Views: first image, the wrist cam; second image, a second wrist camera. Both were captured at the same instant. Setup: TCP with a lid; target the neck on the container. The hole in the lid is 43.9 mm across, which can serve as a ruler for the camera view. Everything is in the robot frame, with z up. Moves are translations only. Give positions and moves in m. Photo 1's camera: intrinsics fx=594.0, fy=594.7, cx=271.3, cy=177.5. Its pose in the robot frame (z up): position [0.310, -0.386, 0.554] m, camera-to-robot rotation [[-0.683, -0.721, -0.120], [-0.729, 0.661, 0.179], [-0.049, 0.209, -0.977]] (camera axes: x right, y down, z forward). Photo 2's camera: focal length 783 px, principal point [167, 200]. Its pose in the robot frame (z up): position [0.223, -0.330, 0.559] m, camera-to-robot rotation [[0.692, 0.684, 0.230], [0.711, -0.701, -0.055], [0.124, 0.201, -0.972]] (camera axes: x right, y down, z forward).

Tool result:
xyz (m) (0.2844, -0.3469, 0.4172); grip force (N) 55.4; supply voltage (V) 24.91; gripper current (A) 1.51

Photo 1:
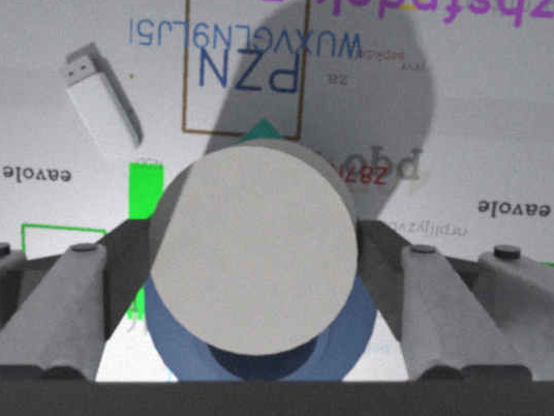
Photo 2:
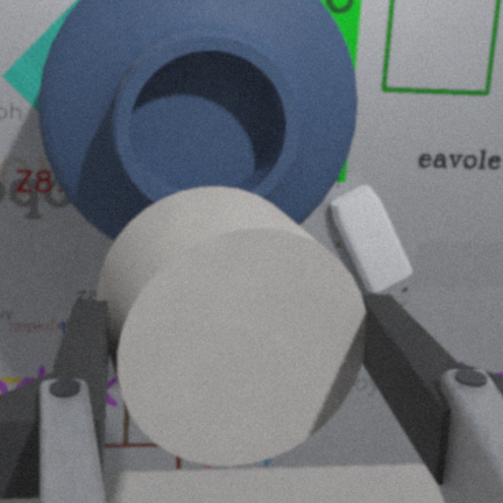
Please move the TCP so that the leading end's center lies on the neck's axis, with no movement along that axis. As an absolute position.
(0.2609, -0.3229, 0.4197)
